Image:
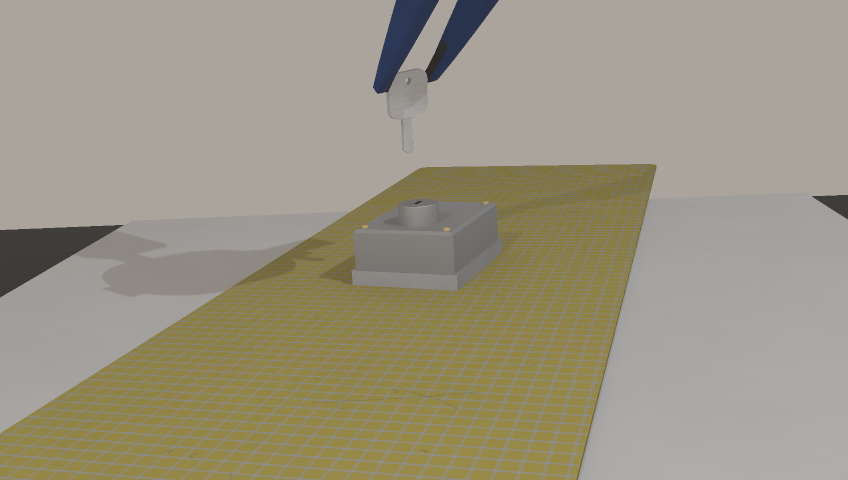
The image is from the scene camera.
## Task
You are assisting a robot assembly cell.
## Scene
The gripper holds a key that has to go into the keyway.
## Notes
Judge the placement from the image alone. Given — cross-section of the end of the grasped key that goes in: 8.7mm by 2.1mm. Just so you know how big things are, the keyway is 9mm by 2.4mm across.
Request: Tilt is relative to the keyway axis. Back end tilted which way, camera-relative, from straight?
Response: Toward the camera.
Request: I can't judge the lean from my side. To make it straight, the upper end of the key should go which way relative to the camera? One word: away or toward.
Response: away
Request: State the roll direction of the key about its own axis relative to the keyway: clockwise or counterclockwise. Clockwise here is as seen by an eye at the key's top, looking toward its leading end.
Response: Clockwise
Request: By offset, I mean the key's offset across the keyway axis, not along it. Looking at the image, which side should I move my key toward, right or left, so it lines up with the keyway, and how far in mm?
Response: Right, 3.3 mm
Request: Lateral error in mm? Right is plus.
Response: -3.3 mm
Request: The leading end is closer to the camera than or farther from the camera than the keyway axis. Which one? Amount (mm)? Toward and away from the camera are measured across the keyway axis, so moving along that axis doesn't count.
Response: Unclear from this view: somewhere between 7.0 mm closer and 6.0 mm farther. I'd look again from closer, or from another side.
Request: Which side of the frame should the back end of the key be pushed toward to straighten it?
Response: Left
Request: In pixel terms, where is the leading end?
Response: [409, 153]
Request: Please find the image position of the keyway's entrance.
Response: [417, 202]
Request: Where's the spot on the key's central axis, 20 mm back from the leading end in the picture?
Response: [408, 120]
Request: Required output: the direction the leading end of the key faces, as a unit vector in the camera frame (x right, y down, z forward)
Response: [0.03, 0.91, 0.41]
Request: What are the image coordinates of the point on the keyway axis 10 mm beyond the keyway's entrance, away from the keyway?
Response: [416, 186]
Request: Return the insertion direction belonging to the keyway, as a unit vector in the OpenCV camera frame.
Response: [0.06, 0.97, 0.23]
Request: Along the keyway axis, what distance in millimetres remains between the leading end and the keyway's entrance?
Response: 30.3 mm
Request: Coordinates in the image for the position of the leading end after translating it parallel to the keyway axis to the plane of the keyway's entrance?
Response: [412, 202]
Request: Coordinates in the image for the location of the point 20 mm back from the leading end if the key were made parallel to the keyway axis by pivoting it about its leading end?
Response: [407, 119]
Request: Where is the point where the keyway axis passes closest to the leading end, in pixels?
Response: [414, 152]
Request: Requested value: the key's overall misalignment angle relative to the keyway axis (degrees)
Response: 11
